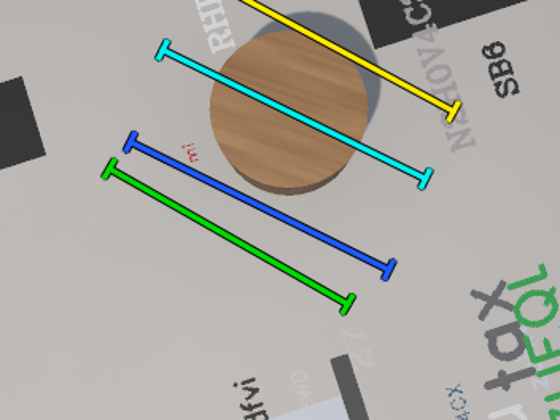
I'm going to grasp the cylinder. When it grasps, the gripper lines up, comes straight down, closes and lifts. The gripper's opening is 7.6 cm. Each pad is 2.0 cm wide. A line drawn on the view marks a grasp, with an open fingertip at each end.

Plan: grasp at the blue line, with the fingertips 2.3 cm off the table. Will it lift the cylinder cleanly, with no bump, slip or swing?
No.
